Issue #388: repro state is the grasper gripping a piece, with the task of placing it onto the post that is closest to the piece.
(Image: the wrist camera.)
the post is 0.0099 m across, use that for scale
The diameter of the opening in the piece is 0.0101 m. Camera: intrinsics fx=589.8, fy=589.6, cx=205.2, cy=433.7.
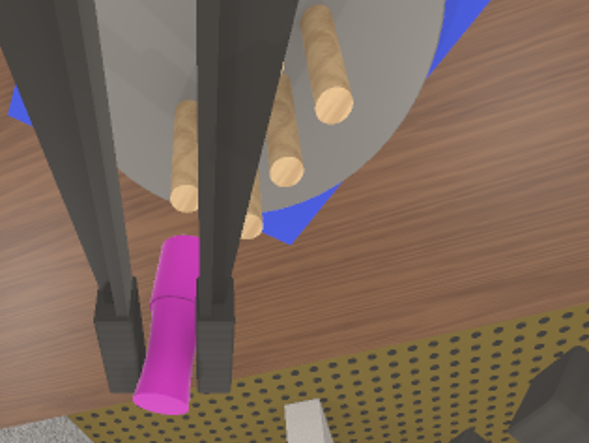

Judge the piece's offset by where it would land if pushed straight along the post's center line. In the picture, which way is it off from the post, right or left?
right

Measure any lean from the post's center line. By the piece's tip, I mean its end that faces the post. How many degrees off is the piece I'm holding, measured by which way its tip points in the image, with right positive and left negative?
9°

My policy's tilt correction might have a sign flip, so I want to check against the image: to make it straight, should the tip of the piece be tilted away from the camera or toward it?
The tip should be tilted away from the camera.

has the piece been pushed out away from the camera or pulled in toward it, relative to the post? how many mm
pulled in toward the camera, 2.9 mm

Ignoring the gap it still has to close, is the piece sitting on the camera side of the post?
Yes

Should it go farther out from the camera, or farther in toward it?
Farther out from the camera, 2.9 mm.
